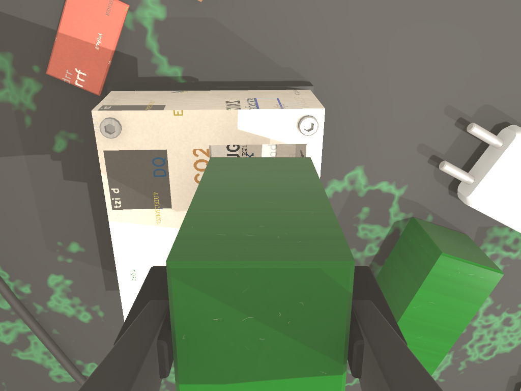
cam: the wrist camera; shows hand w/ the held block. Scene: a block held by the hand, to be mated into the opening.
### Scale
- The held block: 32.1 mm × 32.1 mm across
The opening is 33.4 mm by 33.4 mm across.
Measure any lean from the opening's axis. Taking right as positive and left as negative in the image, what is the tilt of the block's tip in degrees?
3°
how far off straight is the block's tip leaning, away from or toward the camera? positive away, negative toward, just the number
+7°
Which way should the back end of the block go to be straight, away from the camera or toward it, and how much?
Away from the camera, 7 degrees.
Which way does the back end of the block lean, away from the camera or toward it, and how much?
Toward the camera, 7 degrees.
